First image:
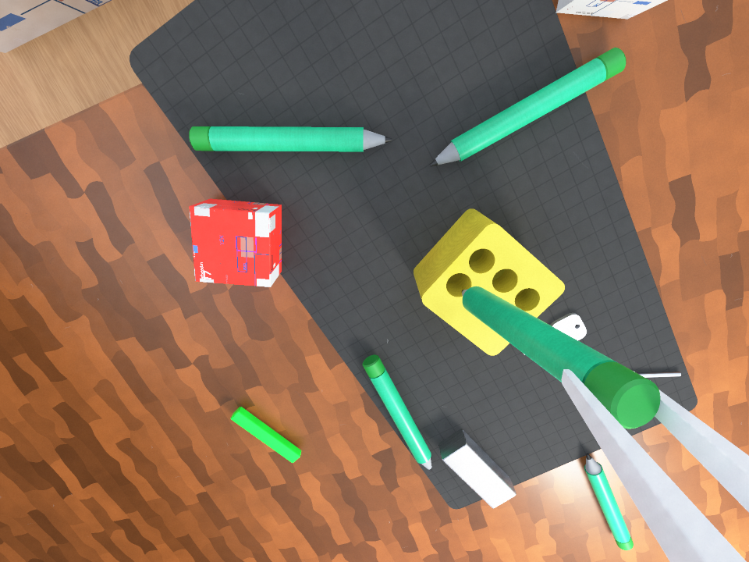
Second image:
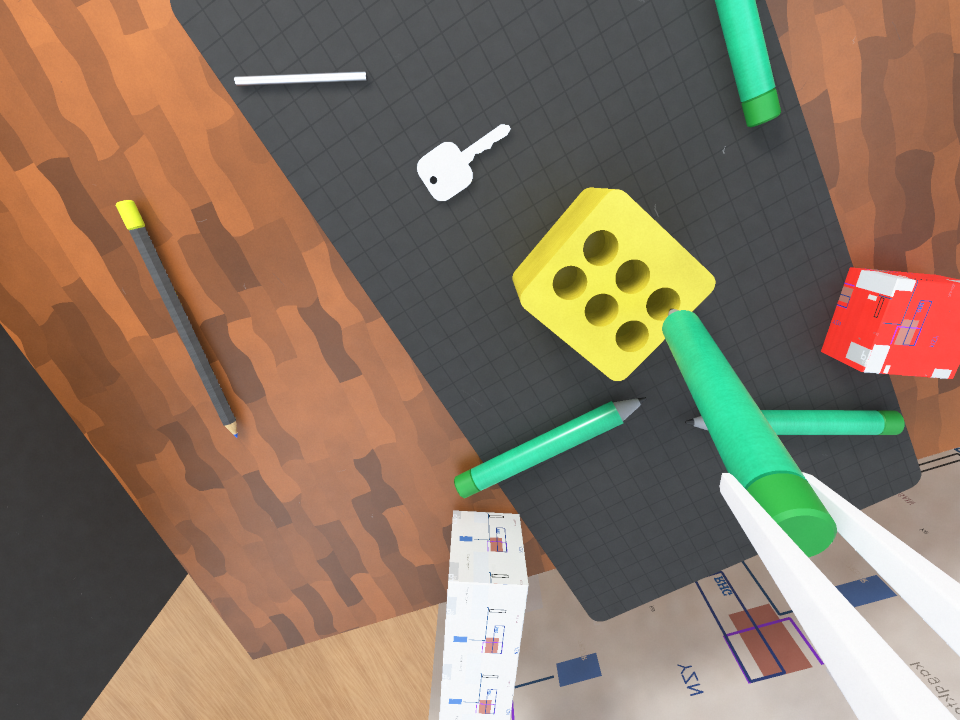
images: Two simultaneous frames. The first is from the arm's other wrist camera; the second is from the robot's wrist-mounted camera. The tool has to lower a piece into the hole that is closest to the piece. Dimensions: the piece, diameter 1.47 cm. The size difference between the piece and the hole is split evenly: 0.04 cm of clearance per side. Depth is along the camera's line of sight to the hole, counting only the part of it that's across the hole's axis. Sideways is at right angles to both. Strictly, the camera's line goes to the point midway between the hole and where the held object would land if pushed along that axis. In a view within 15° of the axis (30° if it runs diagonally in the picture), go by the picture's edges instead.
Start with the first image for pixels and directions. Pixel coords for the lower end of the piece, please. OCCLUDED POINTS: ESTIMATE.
(462, 291)
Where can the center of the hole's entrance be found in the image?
(458, 285)
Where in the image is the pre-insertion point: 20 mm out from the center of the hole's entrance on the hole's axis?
(466, 297)
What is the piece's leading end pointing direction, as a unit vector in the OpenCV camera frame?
[-0.14, -0.21, 0.97]
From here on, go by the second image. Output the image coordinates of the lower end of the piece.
(671, 309)
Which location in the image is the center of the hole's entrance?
(663, 304)
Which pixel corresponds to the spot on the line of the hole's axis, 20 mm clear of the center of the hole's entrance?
(680, 315)
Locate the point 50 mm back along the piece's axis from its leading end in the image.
(701, 363)
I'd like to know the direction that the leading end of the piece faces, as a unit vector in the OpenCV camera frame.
[0.13, -0.47, 0.88]
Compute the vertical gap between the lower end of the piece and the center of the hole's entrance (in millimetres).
10.0 mm
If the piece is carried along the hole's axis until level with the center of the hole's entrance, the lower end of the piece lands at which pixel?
(663, 304)
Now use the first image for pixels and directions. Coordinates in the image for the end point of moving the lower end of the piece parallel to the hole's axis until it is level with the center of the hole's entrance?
(458, 285)
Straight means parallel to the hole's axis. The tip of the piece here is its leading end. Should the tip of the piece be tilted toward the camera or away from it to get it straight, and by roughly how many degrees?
Toward the camera, 2°
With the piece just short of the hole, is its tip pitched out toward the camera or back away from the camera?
Back away from the camera
